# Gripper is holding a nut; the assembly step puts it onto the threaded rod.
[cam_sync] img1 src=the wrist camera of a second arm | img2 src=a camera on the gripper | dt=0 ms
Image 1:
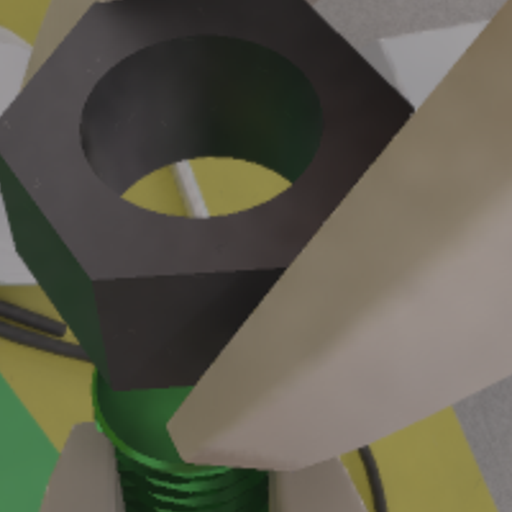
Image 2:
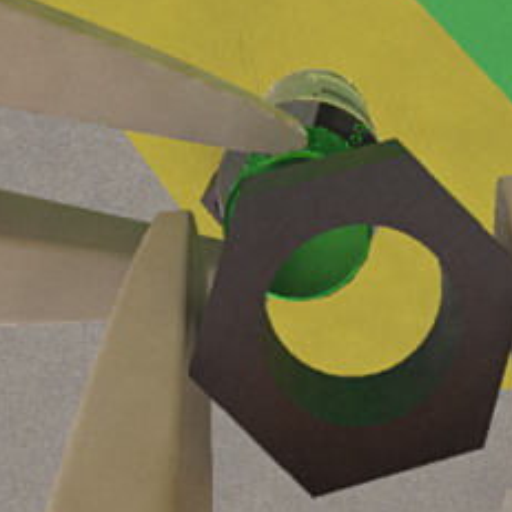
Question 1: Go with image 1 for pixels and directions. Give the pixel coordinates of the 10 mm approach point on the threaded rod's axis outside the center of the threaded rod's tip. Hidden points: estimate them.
(182, 324)
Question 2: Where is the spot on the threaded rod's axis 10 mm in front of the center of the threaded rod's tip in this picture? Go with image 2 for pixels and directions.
(295, 242)
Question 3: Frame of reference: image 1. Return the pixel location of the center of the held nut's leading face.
(210, 240)
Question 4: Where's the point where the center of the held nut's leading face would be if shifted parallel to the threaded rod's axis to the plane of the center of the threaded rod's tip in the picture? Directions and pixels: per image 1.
(214, 308)
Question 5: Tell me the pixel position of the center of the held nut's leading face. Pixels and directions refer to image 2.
(353, 287)
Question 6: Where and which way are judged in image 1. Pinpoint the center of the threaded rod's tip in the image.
(187, 379)
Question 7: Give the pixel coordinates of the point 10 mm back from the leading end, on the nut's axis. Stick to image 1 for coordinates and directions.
(205, 173)
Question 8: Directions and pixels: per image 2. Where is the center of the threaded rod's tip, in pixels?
(297, 227)
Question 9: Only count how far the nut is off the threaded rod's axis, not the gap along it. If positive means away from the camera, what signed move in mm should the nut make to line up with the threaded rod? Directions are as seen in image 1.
-8.0 mm
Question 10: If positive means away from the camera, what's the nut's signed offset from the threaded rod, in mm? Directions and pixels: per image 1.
+8.0 mm
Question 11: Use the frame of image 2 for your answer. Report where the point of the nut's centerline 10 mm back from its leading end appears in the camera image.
(358, 308)
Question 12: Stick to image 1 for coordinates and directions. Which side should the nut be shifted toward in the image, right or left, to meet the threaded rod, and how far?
Left, 3.2 mm
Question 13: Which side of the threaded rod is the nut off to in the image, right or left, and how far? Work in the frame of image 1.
Right, 3.2 mm
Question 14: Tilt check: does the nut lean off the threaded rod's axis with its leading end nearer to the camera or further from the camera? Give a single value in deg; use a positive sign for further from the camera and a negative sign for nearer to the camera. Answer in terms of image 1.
-1
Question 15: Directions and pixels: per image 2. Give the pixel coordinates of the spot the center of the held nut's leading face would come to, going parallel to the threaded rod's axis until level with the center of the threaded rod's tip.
(351, 266)
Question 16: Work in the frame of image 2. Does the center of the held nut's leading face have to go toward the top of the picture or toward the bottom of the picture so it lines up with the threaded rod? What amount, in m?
0.0051 m up
